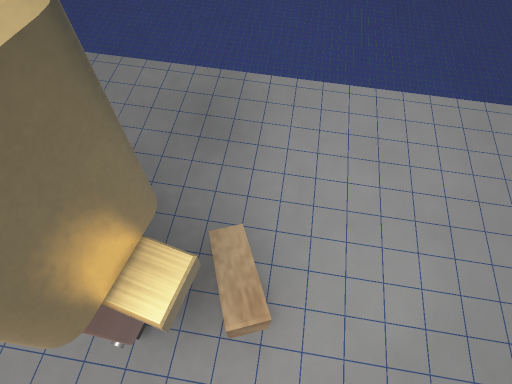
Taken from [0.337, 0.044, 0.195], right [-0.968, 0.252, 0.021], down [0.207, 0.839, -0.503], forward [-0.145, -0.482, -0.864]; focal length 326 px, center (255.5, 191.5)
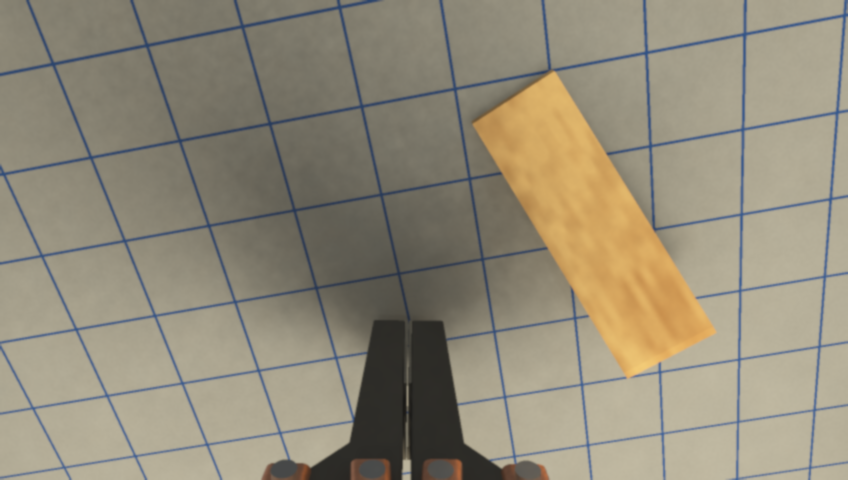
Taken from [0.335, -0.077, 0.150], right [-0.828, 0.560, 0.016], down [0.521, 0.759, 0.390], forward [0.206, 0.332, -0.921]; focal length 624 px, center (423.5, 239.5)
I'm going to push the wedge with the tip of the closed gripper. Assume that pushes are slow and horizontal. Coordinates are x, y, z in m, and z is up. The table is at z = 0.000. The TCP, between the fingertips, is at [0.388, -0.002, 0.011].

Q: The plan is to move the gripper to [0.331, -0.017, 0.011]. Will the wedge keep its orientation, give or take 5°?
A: No
